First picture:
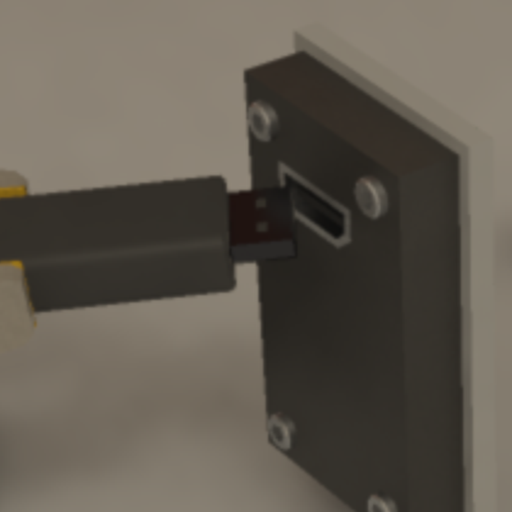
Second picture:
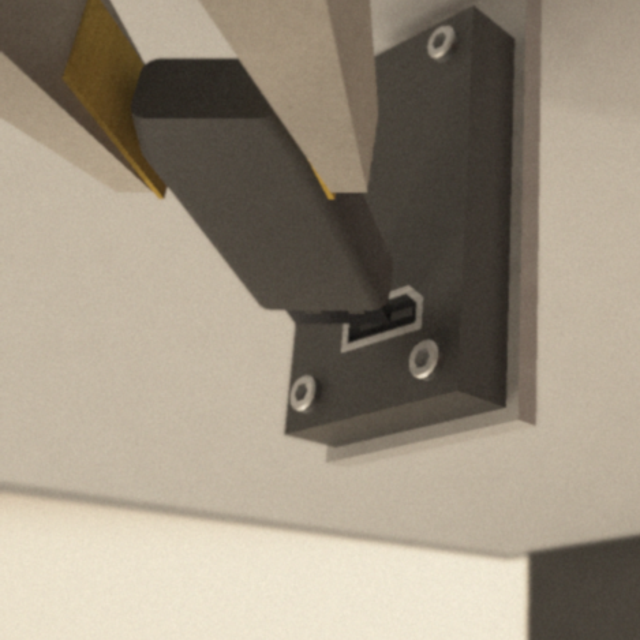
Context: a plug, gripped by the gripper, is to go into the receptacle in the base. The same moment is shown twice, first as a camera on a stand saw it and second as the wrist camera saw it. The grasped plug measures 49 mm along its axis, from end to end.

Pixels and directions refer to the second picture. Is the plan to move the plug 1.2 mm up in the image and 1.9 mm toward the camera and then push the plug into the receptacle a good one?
No. Tilt the plug's rear end 19° down in the image and 28° away from the camera, pivoting on its tip. Then make that move, and push it straight in.
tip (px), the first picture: (294, 225)
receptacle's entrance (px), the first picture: (315, 208)
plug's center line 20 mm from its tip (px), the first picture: (151, 240)
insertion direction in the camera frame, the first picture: [0.73, -0.39, 0.56]
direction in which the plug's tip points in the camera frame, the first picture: [0.99, -0.12, 0.12]
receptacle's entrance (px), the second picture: (381, 317)
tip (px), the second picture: (345, 311)
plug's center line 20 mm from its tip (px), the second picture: (301, 240)
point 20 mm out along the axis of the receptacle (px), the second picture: (269, 272)
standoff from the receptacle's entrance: 5.0 mm
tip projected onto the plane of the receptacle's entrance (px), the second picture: (371, 321)
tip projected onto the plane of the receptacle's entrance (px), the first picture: (324, 214)

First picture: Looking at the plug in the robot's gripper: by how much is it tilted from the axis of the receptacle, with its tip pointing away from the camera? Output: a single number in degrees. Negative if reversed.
-31
